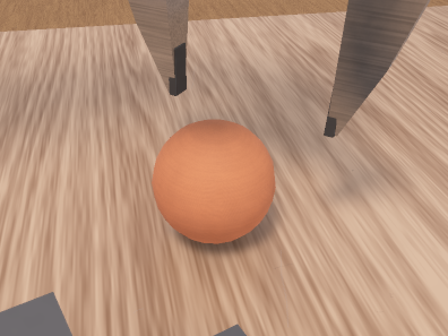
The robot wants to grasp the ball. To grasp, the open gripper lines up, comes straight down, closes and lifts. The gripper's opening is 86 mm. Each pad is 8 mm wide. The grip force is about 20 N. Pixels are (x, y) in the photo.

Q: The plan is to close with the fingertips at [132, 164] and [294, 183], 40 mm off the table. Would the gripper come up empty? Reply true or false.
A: false
